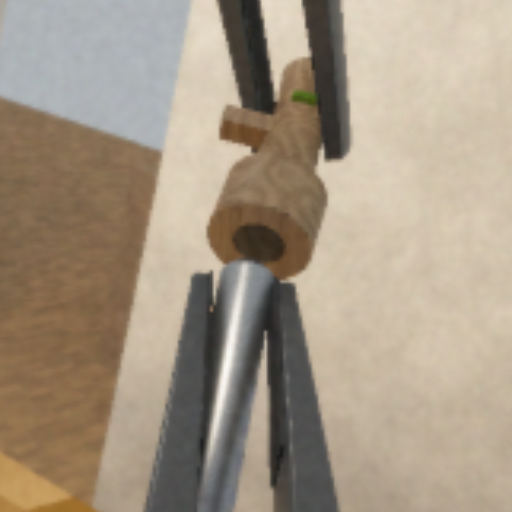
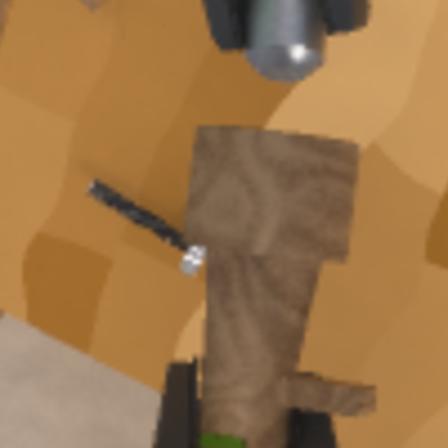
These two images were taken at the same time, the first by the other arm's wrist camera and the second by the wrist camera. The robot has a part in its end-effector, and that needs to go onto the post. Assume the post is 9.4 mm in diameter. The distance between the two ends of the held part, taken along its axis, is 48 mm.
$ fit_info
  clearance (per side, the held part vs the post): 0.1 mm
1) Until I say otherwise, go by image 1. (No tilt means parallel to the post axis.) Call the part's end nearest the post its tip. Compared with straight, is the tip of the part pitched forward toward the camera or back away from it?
The tip is pitched forward toward the camera.
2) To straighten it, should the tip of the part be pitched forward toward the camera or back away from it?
The tip should be pitched back away from the camera.
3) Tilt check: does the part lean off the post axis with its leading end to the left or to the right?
left
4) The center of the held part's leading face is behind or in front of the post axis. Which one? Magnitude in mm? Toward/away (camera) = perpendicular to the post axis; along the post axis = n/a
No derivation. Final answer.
behind, 2.7 mm
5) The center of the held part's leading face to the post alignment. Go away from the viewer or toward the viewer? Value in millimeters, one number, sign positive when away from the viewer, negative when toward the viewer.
-2.7
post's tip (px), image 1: [249, 266]
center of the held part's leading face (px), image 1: [258, 243]
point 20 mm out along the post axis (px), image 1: [265, 172]
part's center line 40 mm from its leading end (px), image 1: [305, 107]
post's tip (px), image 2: [283, 74]
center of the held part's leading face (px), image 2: [278, 135]
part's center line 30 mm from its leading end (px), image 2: [246, 392]
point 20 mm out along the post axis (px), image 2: [271, 244]
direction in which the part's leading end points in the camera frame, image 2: [0.12, -0.99, 0.04]
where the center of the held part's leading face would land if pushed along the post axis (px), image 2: [282, 82]
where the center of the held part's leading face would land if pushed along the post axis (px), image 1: [253, 275]
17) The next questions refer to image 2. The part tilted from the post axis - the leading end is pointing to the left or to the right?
right
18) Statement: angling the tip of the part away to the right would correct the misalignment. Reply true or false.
false
